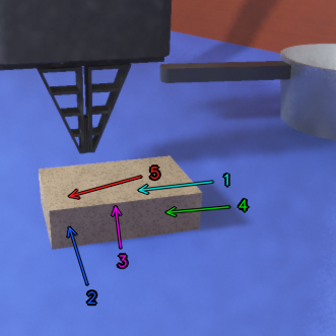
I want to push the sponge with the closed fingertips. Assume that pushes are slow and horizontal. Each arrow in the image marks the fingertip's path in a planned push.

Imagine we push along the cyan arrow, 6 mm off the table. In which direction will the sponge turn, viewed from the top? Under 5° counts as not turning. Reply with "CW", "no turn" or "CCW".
CCW
